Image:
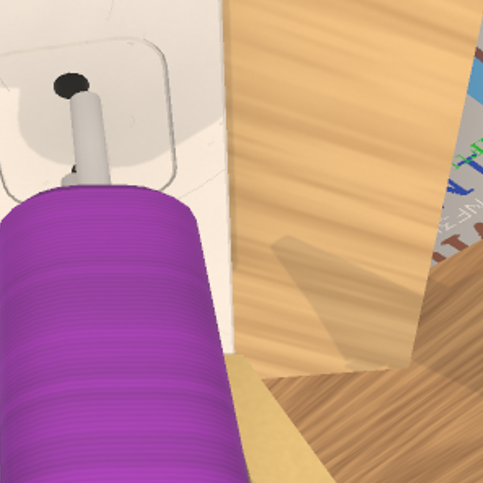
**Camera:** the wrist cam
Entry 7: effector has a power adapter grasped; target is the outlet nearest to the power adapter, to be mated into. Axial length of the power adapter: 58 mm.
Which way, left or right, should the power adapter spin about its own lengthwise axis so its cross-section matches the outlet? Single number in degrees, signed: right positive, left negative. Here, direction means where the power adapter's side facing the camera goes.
-12
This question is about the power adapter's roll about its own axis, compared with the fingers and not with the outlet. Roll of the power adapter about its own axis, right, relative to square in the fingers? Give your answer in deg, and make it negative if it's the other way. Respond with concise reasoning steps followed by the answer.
Across its leading end, its midline runs from (65, 141) to (93, 140)
Square in the fingers, that would run from (65, 141) to (93, 140)
So it's rolled about 0°
Answer: 0
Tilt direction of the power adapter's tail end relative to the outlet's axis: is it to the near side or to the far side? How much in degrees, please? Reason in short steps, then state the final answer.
Leading end at (79, 141)
30 mm back along its center line: (98, 329)
If it were straight, that would be at (90, 317)
The difference has a component of 14.1 px to the far side
At about 4.51 px/mm, that's 14.1 / 4.51 = 3.1 mm
Its tail end leans asin(3.1 / 30) = 6° that way, so its leading end points to the near side
Answer: Far side, 6°
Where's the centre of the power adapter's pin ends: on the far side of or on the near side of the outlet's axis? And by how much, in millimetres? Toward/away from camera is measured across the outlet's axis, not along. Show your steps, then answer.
Leading end at (79, 141), outlet at (79, 130)
Gap along the axis ≈ 5.8 mm
Pushed straight in, it lands at (77, 113)
Its miss has a component of 16.7 px to the near side
Scale that way ≈ 4.6 px/mm
Offset = 16.7 / 4.6 = 3.6 mm
Answer: Near side, 3.6 mm
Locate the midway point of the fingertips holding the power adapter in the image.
(104, 360)
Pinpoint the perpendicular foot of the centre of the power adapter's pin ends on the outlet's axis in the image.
(81, 157)
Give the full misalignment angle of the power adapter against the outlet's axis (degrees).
6°
